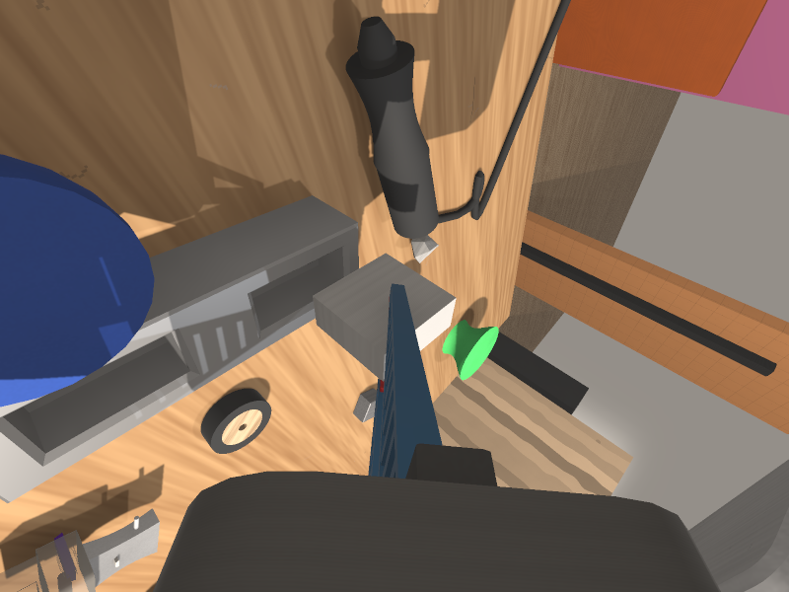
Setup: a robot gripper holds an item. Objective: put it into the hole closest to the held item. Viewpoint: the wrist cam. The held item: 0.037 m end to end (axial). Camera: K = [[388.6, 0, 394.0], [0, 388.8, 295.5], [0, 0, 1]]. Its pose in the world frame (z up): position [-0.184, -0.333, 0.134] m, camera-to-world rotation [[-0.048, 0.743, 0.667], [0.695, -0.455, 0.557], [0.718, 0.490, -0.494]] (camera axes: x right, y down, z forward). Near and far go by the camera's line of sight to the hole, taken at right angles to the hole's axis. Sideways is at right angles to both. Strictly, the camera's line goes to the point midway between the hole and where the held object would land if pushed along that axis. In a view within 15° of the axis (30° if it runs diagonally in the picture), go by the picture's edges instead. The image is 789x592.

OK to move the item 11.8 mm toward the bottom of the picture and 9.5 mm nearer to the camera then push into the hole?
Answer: Yes. It's already straight, so go ahead.

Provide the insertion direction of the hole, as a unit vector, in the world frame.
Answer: [0.00, 0.00, -1.00]

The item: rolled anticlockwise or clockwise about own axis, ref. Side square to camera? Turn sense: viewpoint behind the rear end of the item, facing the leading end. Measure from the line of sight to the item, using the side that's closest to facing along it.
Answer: Clockwise

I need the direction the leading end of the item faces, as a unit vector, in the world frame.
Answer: [-0.02, 0.00, -1.00]

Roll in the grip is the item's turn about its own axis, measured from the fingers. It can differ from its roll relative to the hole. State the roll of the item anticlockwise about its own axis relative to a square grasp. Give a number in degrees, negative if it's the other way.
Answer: 7.7

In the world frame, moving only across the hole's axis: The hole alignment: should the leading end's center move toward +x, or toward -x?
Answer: -x
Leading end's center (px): (352, 287)
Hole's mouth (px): (306, 289)
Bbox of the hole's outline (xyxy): [253, 248, 347, 333]
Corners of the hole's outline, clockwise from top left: (253, 295), (345, 248), (347, 285), (263, 333)
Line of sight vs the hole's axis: 49.5°
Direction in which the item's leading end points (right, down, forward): [-0.72, -0.50, 0.48]
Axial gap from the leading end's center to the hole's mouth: 10.2 mm
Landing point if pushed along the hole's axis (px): (335, 275)
